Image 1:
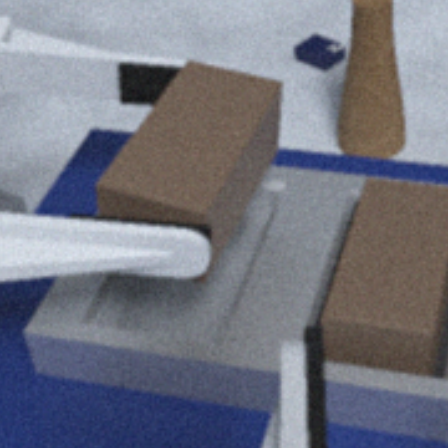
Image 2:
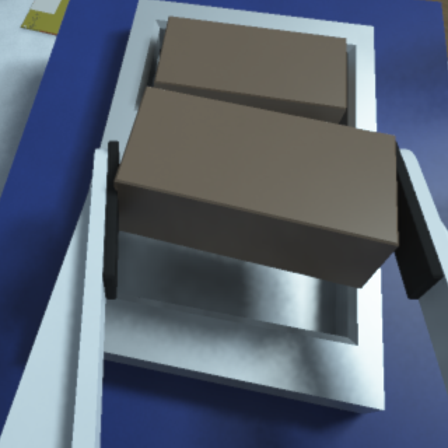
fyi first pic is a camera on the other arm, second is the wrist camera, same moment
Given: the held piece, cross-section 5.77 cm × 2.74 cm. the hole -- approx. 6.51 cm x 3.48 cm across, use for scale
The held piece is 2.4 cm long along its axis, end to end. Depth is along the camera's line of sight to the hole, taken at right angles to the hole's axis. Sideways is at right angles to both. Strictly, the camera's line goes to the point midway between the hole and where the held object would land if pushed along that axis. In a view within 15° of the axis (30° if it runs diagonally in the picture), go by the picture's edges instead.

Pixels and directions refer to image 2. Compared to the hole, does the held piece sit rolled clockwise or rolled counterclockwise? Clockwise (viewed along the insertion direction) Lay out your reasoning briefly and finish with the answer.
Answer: Across its lower end, its midline runs from [133, 184] to [359, 235]
Matched to the hole, that would run from [132, 189] to [359, 229]
So it's rolled about 3° clockwise
=> Clockwise
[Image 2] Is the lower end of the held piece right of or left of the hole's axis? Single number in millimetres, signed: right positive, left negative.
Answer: +0.6
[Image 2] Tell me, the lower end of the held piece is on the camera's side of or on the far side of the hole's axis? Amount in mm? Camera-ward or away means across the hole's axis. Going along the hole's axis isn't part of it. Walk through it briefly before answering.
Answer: Image 2: lower end at [243, 209], hole at [228, 246]
Image 1: lower end at [195, 200], hole at [191, 248]
Let g be the gap along the axis, d the offset away from image 2's camera, and s the offset to the right in image 2
s ≈ 0.6 mm
In image 2 it looks 10.0 mm out along the axis: 0.33 g + 0.95 d - 0.01 s = 10.0
In image 1 it looks 12.3 mm out along the axis: 0.77 g - 0.37 d - 0.53 s = 12.3
Solving: g = 18.4 mm, d = 4.1 mm
=> Far side, 4.1 mm
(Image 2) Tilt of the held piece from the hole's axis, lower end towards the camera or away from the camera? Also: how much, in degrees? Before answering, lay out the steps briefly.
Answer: If it were straight, the held piece would be seen about 23° from end-on
It's seen about 30° from end-on
Its tail end leans 30 - 23 = 7° away from the camera, so its lower end points towards the camera
=> Towards, 7°
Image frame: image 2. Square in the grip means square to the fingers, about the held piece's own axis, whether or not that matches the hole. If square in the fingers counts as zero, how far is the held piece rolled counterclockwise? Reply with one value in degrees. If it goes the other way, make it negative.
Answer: -15
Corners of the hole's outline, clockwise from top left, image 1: [171, 173], [280, 185], [215, 338], [89, 319]
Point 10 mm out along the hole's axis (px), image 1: [187, 220]
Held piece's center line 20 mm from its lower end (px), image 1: [195, 140]
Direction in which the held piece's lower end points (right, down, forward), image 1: [-0.05, 0.71, 0.70]
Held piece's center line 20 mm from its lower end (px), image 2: [256, 166]
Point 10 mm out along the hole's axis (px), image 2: [232, 234]
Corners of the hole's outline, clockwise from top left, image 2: [126, 171], [349, 208], [349, 336], [99, 287]
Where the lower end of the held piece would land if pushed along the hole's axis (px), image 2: [235, 233]
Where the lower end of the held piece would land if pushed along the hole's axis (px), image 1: [203, 253]
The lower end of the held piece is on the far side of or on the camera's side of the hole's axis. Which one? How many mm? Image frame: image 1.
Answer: Camera's side, 2.8 mm
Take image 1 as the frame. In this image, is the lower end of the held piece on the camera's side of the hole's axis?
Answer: Yes
